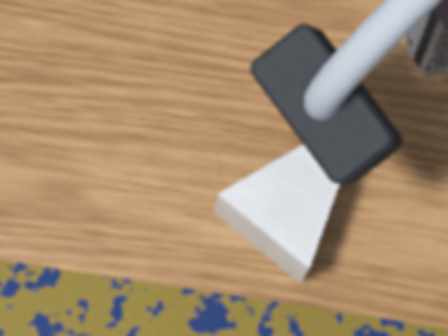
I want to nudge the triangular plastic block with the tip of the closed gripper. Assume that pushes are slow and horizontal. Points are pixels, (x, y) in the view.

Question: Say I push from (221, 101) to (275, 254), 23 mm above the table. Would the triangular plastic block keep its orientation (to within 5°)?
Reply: No.
